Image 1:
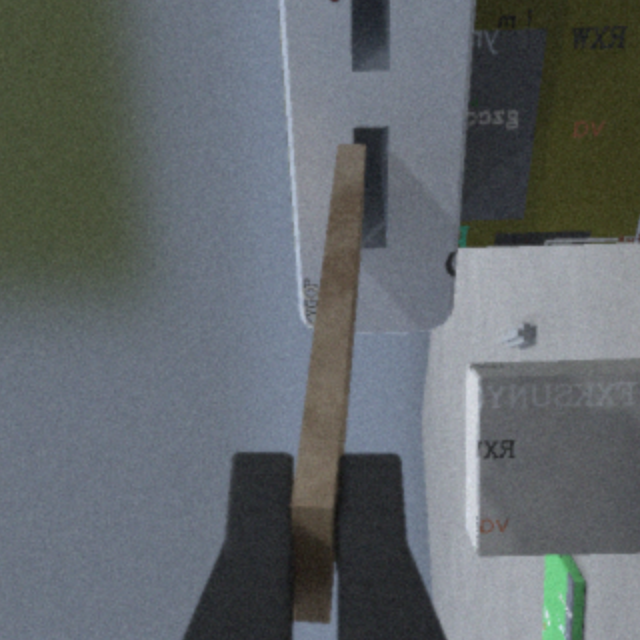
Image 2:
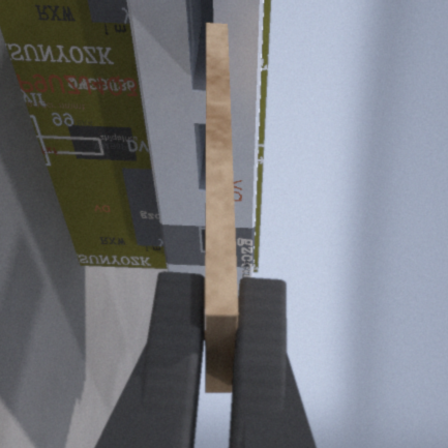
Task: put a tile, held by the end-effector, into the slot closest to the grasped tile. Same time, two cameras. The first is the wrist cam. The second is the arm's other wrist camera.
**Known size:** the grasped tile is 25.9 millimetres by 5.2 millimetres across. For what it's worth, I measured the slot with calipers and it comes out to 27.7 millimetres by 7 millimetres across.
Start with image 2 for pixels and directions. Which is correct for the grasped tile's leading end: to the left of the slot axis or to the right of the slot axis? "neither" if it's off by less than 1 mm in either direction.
right

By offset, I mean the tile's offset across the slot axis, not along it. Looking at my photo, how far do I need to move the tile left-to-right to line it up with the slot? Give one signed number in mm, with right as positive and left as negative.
-5 mm

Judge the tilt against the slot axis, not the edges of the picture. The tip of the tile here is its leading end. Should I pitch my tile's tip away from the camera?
No.

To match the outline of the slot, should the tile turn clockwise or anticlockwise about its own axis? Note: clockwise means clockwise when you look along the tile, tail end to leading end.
anticlockwise

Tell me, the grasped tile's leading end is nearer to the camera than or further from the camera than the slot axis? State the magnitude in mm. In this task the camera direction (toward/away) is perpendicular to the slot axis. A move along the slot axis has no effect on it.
further, 1 mm

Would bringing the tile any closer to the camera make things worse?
No

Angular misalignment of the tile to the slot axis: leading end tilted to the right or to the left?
left

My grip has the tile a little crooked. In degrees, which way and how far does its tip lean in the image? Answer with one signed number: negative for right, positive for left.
4.1°
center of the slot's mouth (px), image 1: (370, 190)
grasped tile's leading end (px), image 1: (349, 204)
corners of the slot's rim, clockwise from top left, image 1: (352, 127), (388, 126), (387, 248), (354, 249)
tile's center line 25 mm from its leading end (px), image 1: (342, 279)
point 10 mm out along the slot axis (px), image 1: (372, 217)
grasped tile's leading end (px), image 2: (216, 71)
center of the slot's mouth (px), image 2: (201, 46)
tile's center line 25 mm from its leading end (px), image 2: (216, 130)
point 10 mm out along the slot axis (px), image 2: (198, 67)
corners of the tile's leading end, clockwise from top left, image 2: (206, 22), (227, 23), (224, 113), (205, 113)
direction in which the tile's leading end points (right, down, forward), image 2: [-0.05, -0.81, 0.58]
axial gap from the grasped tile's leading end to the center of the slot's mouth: 8 mm
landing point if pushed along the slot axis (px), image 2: (218, 53)
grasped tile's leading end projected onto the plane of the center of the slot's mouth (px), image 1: (349, 182)

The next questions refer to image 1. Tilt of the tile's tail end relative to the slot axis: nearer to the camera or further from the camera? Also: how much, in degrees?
further, 0.7 degrees
